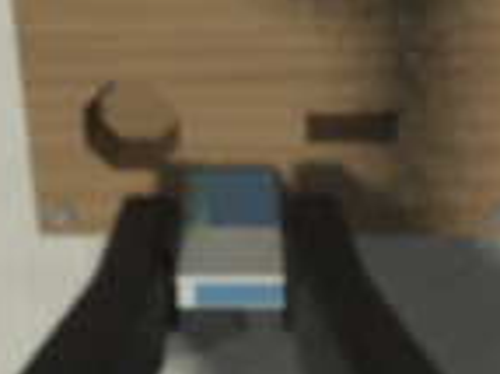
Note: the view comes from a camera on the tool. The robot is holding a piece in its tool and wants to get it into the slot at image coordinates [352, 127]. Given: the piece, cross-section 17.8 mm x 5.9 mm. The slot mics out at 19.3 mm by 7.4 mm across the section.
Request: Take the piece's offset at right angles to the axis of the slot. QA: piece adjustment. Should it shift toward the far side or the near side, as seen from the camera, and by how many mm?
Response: Near side, 6.1 mm
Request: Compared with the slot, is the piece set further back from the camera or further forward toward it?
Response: Further back
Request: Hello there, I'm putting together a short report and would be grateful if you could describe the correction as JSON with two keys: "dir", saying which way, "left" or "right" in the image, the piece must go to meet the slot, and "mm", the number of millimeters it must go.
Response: {"dir": "right", "mm": 26.5}
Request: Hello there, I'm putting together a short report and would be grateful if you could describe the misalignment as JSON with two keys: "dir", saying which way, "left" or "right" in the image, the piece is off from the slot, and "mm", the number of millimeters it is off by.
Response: {"dir": "left", "mm": 26.5}
